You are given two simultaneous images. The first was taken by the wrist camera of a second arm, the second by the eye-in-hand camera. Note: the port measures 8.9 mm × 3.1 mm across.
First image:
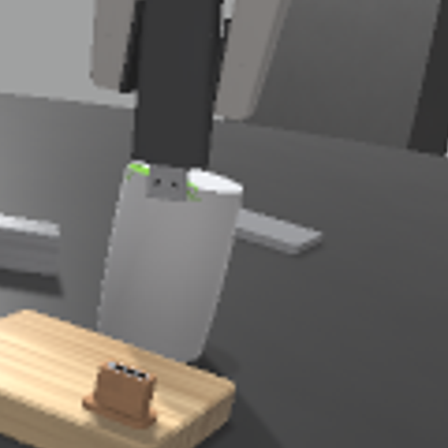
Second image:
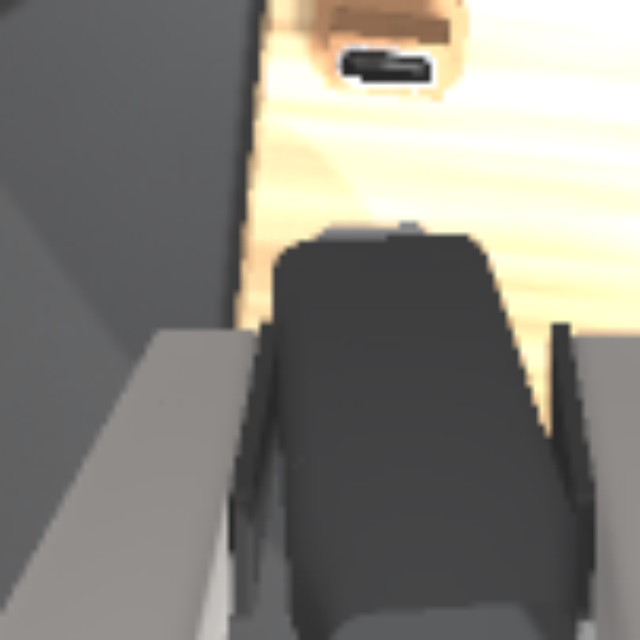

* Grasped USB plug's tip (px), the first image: [166, 199]
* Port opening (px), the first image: [128, 370]
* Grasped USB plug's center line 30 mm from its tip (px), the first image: [179, 49]
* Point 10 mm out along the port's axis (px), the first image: [138, 326]
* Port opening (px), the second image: [386, 67]
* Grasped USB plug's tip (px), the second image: [372, 238]
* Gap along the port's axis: 37 mm
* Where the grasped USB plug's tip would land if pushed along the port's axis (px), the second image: [384, 61]
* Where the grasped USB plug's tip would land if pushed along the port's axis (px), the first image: [128, 372]

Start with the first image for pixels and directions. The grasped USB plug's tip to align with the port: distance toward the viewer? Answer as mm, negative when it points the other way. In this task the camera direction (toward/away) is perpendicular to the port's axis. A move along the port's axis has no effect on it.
-1

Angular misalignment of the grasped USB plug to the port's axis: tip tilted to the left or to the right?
Right

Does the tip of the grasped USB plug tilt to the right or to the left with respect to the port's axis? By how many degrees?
Right, 6°

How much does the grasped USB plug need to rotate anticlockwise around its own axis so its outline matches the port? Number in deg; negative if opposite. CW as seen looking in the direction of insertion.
-5

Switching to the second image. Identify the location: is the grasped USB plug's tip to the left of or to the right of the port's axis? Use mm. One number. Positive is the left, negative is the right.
0
